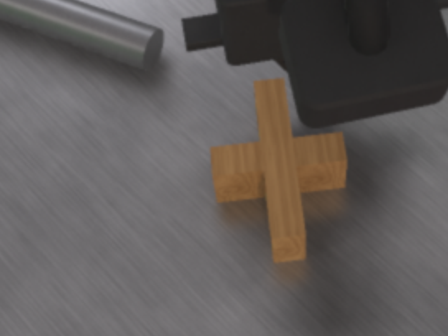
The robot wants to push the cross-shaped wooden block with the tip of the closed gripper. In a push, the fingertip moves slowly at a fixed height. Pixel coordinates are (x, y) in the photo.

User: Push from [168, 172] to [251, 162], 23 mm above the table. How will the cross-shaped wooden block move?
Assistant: It slides along with almost no turn.
